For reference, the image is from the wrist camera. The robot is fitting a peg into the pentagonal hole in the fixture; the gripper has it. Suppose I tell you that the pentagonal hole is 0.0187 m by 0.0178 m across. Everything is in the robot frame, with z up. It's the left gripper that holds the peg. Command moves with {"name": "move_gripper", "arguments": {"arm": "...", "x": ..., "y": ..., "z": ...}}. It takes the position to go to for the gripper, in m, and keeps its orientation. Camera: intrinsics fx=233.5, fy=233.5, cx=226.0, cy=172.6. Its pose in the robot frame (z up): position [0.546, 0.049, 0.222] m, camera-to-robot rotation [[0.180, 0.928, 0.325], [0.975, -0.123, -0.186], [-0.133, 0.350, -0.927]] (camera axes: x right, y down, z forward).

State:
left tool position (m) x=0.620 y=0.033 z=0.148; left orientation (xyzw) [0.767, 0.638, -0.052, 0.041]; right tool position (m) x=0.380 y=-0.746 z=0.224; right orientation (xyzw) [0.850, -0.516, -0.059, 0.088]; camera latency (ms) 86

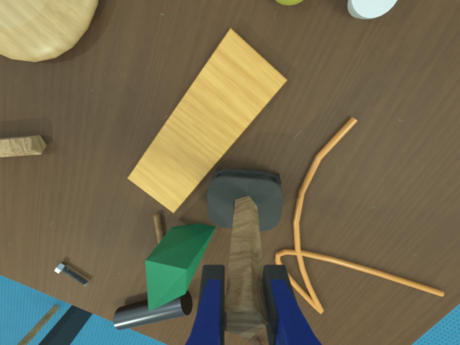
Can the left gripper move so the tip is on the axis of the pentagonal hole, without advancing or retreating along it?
{"name": "move_gripper", "arguments": {"arm": "left", "x": 0.625, "y": 0.032, "z": 0.148}}

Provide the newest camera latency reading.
86 ms

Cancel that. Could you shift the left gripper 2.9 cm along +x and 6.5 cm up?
{"name": "move_gripper", "arguments": {"arm": "left", "x": 0.649, "y": 0.033, "z": 0.213}}
